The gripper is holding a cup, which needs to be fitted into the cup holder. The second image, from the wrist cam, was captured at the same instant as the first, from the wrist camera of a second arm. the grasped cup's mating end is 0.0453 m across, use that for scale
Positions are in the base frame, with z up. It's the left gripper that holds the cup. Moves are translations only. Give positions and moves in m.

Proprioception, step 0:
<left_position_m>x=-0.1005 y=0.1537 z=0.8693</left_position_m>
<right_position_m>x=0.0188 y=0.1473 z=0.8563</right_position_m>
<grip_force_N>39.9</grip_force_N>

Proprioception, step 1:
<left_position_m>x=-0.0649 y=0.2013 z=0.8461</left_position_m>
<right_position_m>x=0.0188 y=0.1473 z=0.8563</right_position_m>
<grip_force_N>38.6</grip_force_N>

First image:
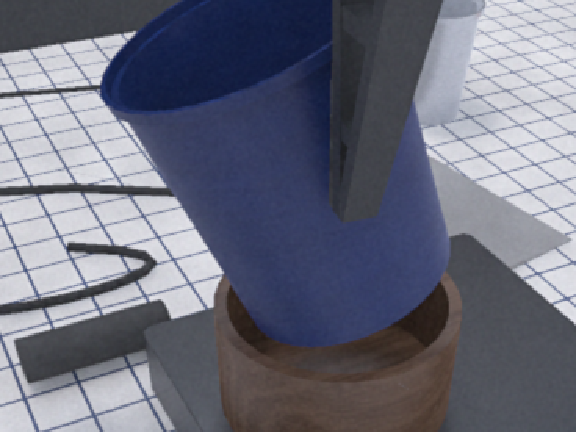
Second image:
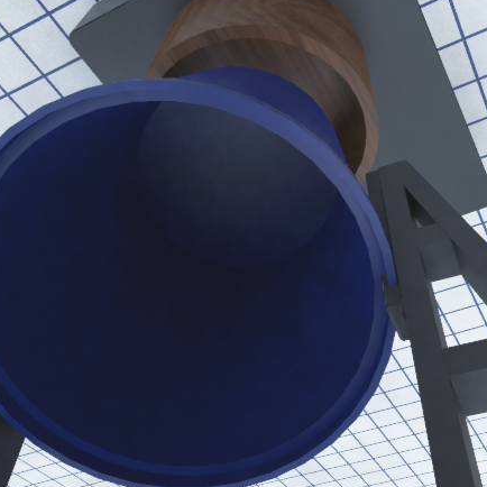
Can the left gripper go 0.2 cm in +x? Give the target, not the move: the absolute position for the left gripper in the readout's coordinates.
x=-0.0629 y=0.2013 z=0.8461

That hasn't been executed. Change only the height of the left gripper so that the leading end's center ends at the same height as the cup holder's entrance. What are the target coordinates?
x=-0.0649 y=0.2013 z=0.8361

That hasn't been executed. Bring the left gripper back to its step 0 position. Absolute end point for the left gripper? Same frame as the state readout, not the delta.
x=-0.1005 y=0.1537 z=0.8693
